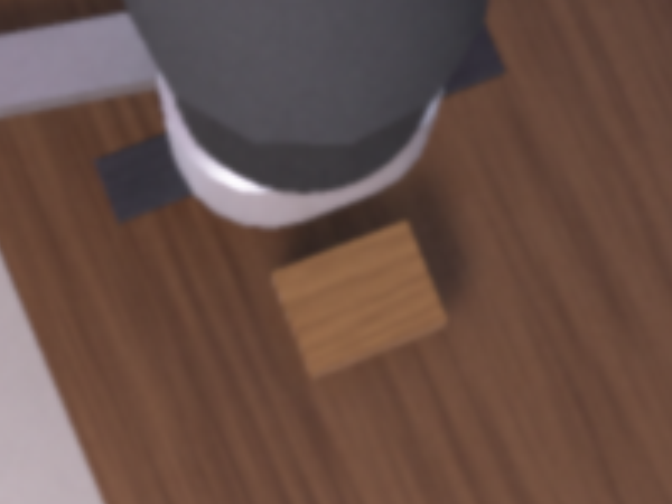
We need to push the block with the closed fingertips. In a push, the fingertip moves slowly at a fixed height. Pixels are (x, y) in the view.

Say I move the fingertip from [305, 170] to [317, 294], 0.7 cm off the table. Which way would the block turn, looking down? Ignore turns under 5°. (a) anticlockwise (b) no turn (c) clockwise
a

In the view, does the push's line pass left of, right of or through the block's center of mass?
Left of it

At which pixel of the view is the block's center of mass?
[358, 300]

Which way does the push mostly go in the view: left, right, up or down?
down
